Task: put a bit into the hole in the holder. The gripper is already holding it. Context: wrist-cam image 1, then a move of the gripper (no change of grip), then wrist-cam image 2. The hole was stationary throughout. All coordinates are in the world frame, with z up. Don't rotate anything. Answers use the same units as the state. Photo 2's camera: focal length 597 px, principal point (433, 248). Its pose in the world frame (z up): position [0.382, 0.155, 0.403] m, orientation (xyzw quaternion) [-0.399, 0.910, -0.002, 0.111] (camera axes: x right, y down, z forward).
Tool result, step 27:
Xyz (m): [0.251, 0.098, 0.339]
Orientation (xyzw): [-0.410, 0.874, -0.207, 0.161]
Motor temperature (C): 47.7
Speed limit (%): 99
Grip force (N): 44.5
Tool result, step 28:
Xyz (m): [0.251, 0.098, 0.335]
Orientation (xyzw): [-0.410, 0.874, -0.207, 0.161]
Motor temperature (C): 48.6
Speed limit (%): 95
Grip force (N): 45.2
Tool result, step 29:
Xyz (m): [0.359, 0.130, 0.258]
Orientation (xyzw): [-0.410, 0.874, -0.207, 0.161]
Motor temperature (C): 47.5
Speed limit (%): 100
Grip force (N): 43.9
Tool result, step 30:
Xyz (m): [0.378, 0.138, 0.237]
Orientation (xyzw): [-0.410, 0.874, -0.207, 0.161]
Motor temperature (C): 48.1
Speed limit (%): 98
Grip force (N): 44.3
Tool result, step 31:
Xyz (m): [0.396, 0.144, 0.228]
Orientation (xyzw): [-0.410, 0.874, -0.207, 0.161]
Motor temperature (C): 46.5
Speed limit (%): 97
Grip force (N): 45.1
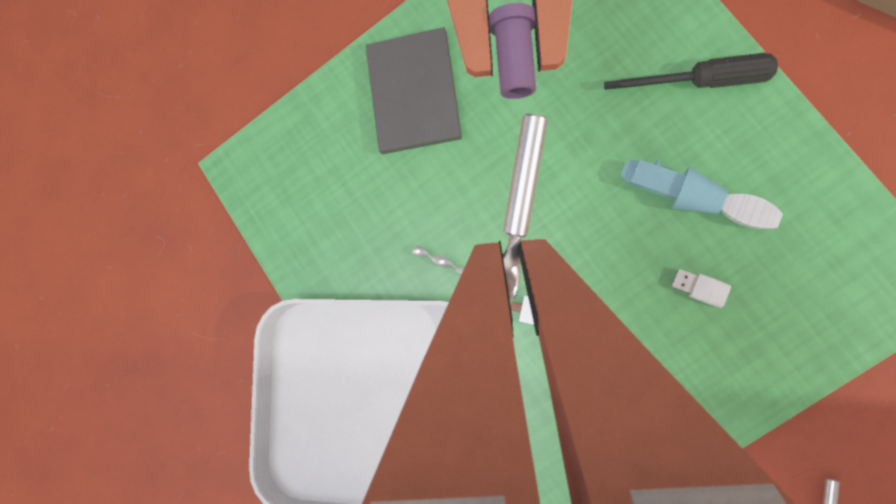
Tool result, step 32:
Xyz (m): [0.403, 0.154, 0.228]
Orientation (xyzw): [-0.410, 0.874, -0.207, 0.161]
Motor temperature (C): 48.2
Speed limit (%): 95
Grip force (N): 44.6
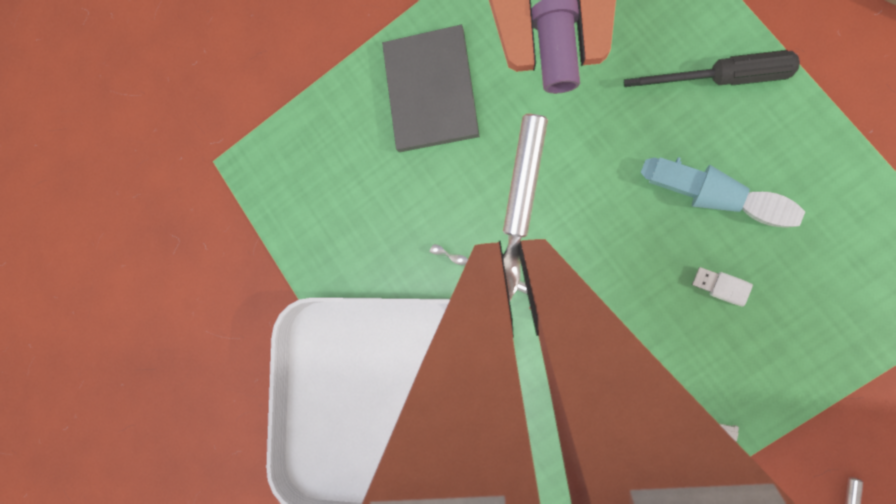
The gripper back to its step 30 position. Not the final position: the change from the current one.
[-0.025, -0.016, 0.009]
